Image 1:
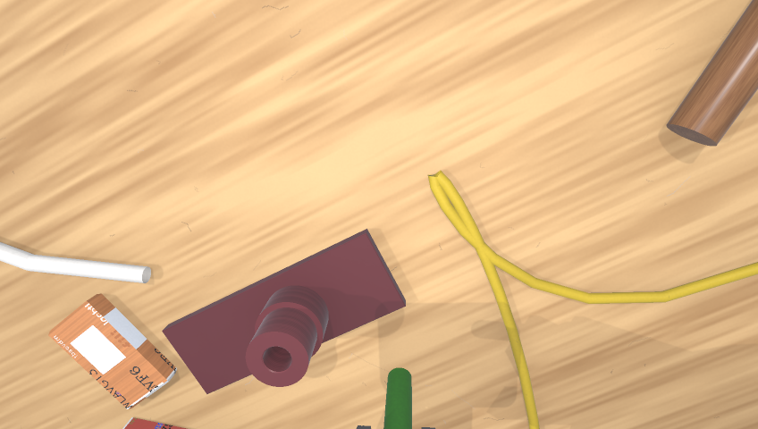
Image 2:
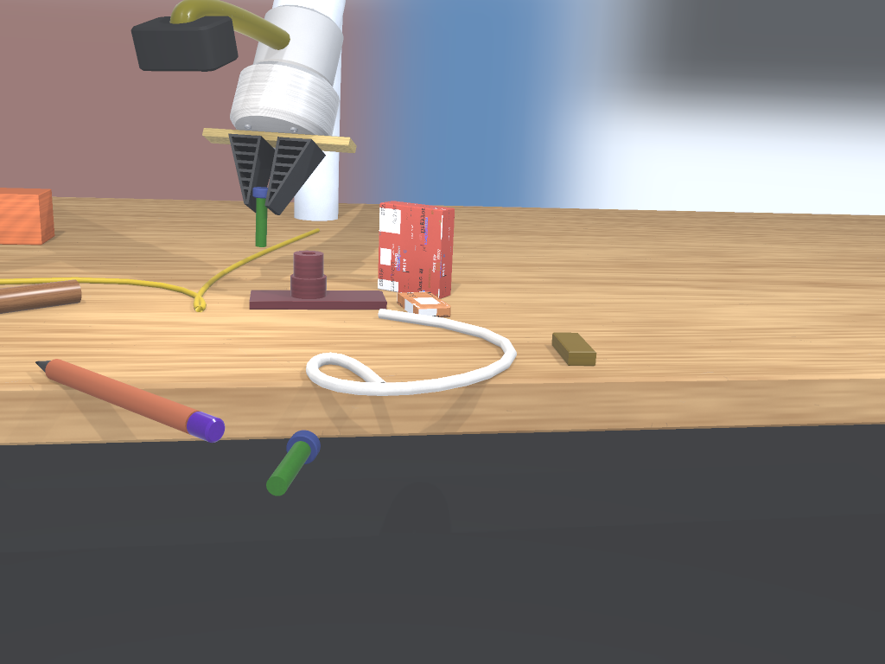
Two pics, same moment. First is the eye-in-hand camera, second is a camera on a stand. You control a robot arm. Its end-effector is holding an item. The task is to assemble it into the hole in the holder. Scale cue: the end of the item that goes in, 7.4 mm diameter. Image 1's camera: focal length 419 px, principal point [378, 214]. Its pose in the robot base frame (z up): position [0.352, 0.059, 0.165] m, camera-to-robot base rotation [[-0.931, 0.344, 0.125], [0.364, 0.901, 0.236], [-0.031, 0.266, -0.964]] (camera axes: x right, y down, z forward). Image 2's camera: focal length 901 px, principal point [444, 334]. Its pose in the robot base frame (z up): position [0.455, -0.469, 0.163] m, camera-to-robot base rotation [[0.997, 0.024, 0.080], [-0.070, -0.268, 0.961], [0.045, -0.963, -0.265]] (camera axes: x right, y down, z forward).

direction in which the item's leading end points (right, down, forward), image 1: [0.07, -0.26, 0.96]
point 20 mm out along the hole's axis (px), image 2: [308, 222]
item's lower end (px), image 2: [260, 246]
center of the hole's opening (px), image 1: [277, 359]

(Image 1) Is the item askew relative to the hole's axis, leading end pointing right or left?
right

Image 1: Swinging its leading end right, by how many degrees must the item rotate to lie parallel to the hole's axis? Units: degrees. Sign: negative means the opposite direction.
-2

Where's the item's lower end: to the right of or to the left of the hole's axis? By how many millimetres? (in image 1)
38.2 mm right

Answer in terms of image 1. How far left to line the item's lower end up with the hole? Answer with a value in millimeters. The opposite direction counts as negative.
38.2
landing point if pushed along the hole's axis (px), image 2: [260, 246]
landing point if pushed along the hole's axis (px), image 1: [399, 377]
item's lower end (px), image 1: [399, 378]
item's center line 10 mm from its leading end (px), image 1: [398, 400]
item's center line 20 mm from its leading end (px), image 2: [261, 216]
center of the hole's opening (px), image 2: [308, 253]
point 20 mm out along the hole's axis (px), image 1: [256, 405]

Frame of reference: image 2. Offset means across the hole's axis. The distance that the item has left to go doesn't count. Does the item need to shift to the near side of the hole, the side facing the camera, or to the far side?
near

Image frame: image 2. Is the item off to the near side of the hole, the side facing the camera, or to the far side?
far
